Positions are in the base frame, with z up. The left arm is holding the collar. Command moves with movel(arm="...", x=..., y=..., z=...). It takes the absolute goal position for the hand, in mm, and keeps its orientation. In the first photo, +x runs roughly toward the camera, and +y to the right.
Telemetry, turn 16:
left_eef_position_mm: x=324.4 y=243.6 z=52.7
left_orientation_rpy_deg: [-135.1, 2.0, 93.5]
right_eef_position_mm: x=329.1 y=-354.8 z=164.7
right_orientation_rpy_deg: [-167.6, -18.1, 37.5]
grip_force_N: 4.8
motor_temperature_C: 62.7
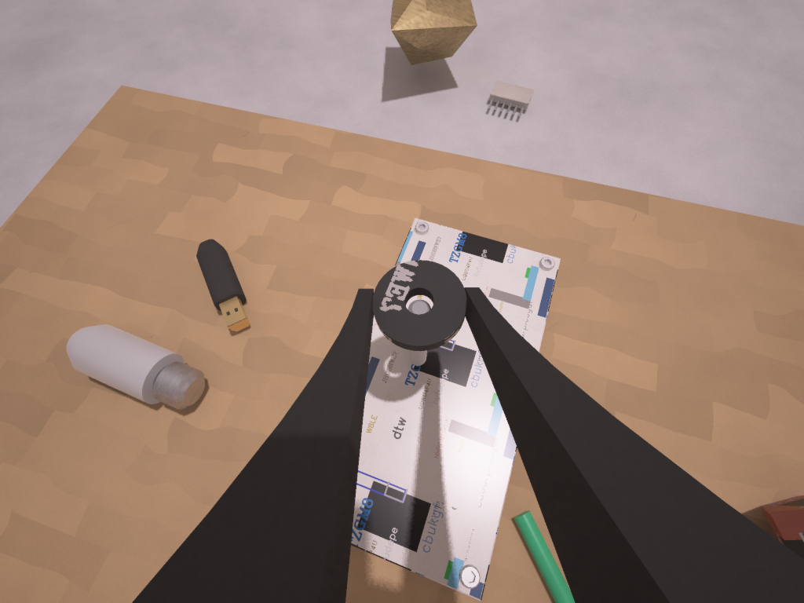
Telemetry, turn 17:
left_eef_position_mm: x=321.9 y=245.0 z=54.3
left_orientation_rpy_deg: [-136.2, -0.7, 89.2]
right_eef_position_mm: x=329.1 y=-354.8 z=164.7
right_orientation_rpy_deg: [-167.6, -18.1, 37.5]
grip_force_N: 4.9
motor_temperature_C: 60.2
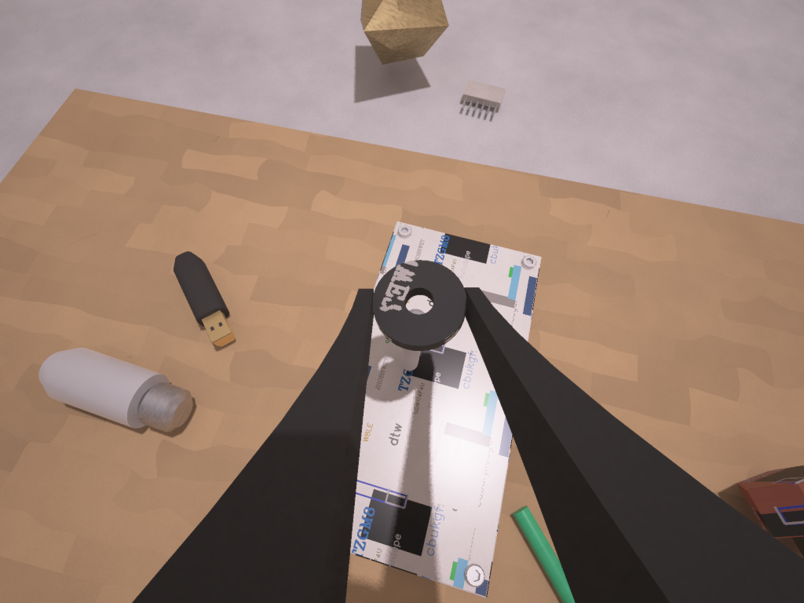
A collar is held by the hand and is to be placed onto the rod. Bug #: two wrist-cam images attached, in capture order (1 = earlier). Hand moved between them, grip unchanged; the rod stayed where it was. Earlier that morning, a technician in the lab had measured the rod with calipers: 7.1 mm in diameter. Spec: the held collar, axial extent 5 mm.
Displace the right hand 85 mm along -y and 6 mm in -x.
movel(arm="right", x=323.1, y=-439.8, z=164.7)
